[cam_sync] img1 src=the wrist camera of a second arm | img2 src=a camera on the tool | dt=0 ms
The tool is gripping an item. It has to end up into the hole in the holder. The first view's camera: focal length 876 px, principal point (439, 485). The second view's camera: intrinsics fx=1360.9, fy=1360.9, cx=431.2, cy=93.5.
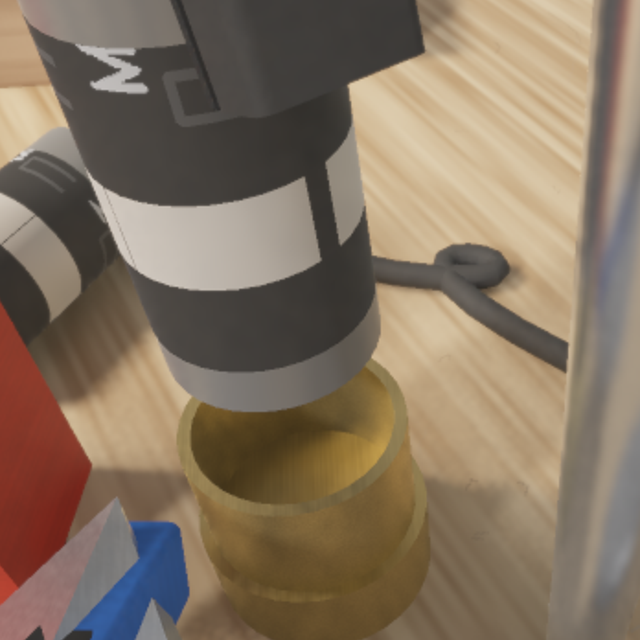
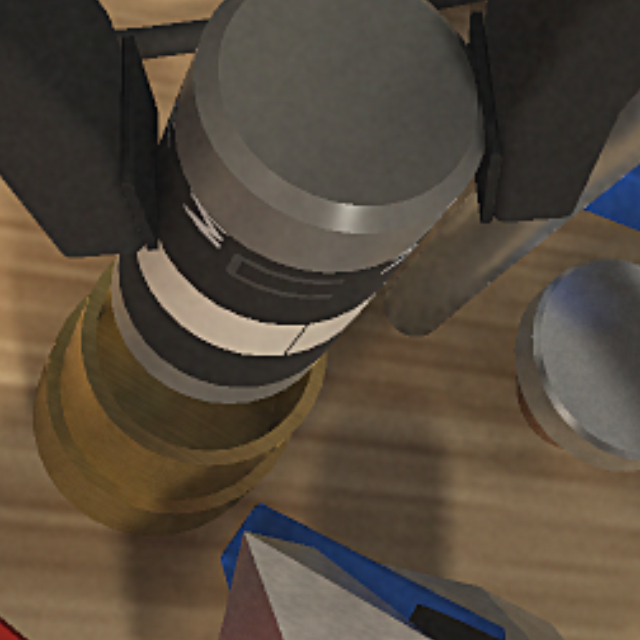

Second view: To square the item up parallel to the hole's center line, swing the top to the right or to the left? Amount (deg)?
2° right
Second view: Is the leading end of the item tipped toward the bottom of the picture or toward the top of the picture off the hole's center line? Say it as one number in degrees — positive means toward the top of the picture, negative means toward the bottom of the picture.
0
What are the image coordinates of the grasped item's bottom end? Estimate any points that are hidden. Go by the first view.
(276, 343)
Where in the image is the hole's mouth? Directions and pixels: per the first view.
(292, 421)
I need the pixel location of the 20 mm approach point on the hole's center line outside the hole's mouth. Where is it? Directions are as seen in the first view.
(268, 327)
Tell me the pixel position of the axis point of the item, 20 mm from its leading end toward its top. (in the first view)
(245, 226)
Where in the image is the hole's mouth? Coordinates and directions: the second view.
(208, 340)
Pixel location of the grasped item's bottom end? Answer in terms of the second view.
(223, 296)
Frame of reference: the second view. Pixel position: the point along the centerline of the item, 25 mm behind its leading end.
(265, 225)
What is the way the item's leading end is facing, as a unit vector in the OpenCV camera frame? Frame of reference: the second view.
[-0.33, 0.47, 0.82]
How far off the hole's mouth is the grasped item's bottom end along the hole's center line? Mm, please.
15.3 mm
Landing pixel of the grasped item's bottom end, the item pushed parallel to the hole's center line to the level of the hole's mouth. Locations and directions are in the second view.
(199, 332)
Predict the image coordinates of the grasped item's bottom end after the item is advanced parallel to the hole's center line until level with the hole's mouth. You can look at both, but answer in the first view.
(294, 413)
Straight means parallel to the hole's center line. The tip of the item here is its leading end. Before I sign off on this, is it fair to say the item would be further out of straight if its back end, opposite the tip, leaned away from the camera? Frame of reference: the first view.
Yes
